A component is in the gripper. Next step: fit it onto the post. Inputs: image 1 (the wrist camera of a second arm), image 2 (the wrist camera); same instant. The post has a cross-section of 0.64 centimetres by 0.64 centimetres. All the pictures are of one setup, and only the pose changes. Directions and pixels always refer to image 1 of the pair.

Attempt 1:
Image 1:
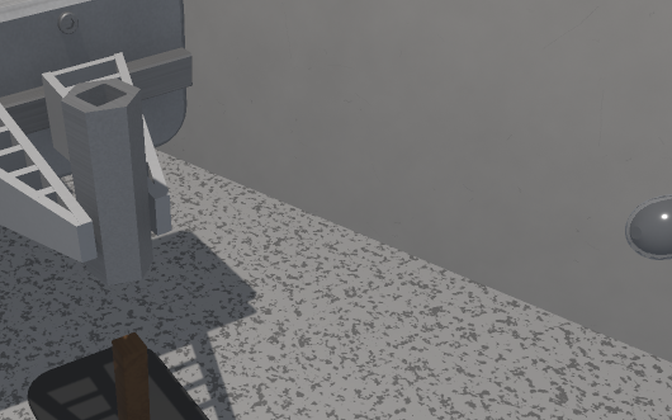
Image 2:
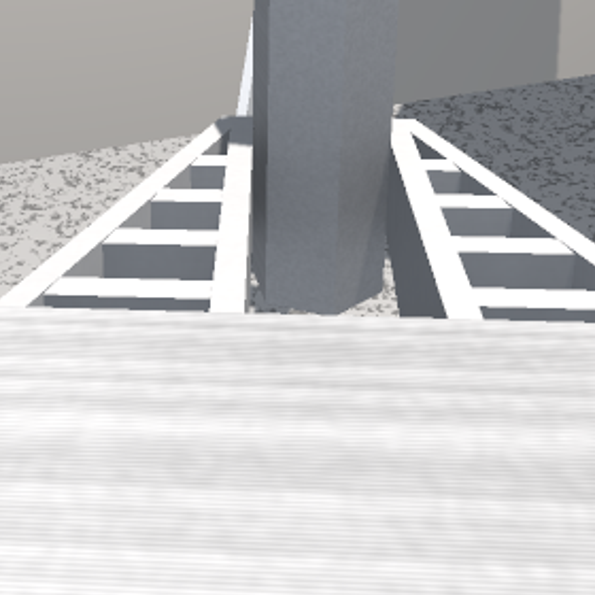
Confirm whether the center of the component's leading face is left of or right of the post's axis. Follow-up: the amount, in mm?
left, 0.8 mm
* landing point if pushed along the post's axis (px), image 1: (126,350)

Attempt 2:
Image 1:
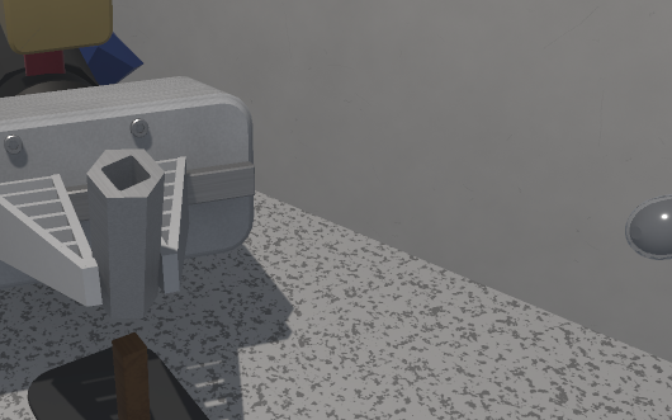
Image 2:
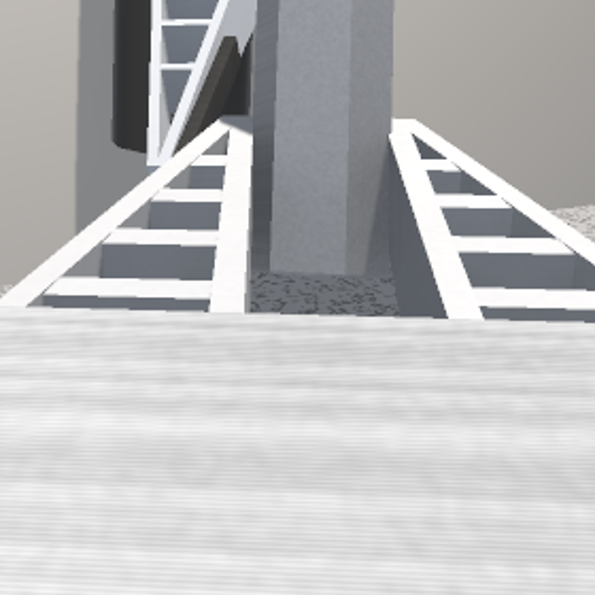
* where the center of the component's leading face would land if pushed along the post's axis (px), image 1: (129,340)

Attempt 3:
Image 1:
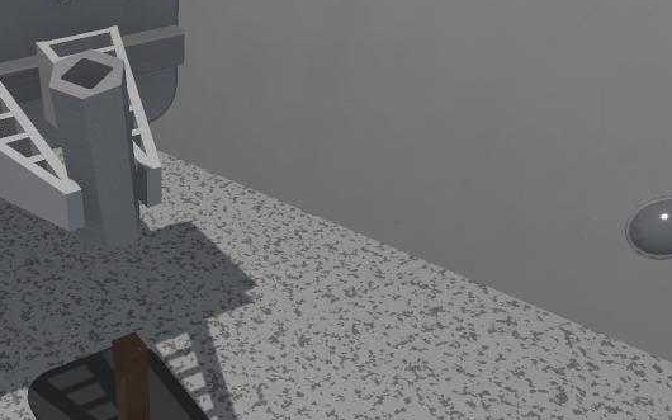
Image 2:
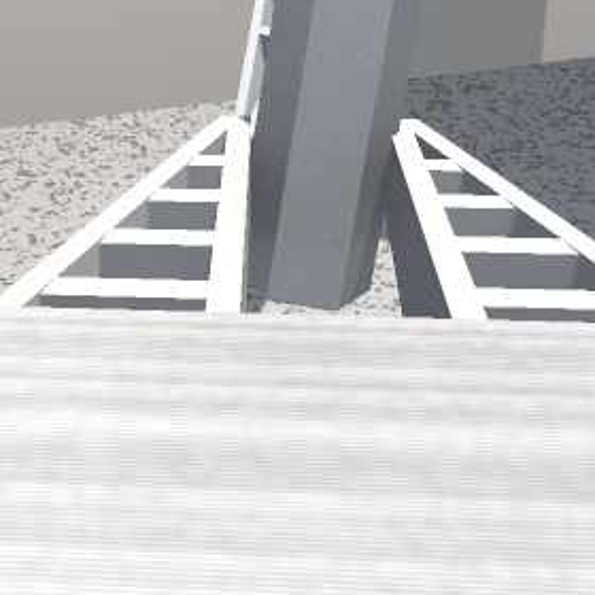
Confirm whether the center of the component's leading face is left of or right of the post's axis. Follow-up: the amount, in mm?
left, 2.2 mm
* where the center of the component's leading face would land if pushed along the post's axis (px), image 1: (118,330)

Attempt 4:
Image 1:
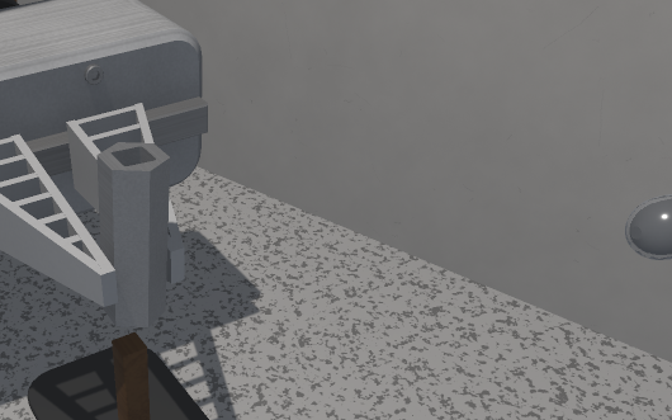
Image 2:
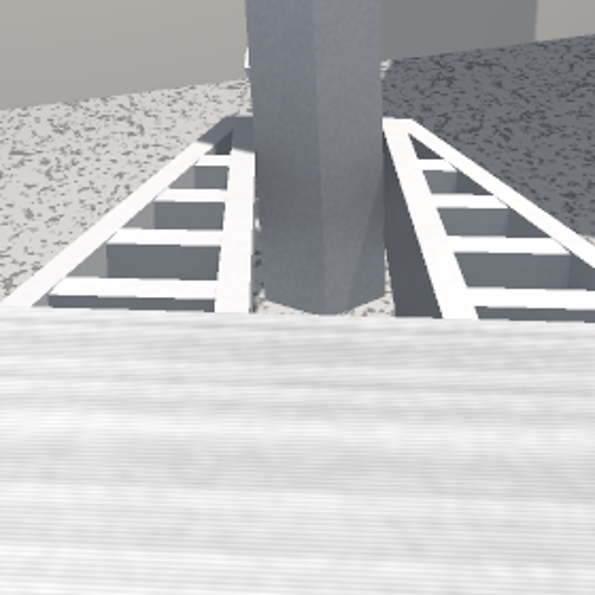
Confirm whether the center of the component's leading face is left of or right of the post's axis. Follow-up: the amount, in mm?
right, 1.5 mm
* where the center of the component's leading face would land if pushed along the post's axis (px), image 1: (135,343)
